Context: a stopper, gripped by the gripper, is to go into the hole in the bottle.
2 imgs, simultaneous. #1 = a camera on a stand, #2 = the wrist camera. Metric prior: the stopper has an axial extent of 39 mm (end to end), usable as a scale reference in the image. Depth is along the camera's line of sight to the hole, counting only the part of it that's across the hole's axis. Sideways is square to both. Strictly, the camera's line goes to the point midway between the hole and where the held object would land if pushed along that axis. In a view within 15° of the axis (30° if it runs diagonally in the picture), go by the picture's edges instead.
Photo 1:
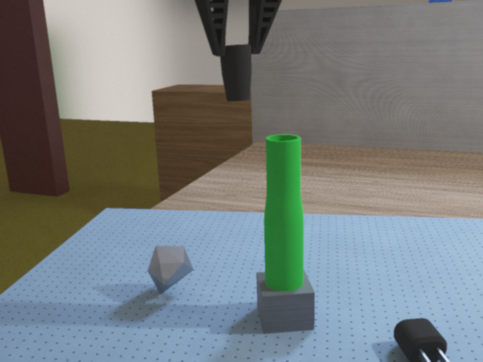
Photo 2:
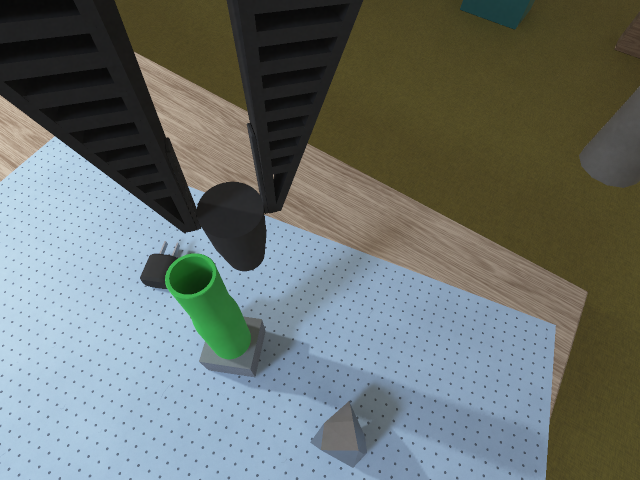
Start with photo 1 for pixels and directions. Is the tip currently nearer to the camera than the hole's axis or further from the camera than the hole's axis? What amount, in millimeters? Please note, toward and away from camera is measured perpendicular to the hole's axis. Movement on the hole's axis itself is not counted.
Nearer, 5 mm
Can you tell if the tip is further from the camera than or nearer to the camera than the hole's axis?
Nearer
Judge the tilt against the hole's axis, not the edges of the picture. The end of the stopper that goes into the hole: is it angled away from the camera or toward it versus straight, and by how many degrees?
Toward the camera, 5°
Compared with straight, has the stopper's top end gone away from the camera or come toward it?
Away
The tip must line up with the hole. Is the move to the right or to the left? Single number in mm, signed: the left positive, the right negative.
-32
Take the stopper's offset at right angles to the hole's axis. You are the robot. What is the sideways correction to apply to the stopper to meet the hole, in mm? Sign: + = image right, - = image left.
+32 mm
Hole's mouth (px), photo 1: [283, 137]
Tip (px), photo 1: [238, 100]
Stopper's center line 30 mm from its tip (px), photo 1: [235, 58]
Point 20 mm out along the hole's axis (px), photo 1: [282, 111]
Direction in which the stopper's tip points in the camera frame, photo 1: [0.06, 0.98, 0.20]
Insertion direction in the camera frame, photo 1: [0.03, 0.96, 0.29]
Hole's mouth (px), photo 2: [191, 274]
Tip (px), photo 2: [245, 253]
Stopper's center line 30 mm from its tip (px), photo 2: [234, 221]
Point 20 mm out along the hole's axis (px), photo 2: [179, 256]
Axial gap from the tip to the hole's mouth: 30 mm
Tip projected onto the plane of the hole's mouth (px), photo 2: [253, 281]
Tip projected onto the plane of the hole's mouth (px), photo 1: [239, 140]
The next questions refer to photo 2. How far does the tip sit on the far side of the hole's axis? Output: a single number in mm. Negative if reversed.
-19
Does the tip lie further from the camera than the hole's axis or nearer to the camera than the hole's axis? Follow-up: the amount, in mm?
Nearer, 19 mm
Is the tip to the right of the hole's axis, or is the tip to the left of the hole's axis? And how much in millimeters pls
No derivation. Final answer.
Right, 27 mm
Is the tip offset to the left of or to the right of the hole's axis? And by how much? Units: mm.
Right, 27 mm
